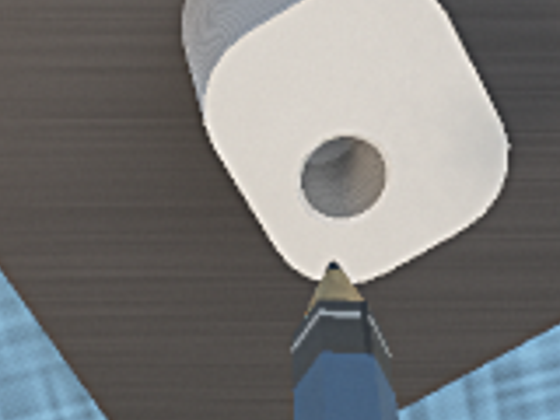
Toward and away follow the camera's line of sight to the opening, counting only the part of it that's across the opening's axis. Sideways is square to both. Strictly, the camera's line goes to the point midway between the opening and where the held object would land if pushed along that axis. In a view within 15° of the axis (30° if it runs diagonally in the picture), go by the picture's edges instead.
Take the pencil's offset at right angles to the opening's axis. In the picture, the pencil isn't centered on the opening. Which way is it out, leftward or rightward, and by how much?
Leftward, 4.8 mm
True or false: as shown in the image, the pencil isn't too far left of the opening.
False
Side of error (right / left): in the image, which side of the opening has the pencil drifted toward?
Left
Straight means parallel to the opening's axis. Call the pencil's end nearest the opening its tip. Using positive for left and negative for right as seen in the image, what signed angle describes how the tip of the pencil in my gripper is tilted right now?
-6.0°
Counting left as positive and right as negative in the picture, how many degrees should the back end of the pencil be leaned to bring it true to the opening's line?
-6.0°
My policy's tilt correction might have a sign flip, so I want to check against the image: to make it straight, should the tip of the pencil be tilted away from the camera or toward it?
The tip should be tilted toward the camera.
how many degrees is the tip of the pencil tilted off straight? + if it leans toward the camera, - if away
-3.5°
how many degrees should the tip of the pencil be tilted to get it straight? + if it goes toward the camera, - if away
+3.5°
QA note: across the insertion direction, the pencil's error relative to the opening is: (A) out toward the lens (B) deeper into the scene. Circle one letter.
A
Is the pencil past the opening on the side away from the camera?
No
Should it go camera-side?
No.
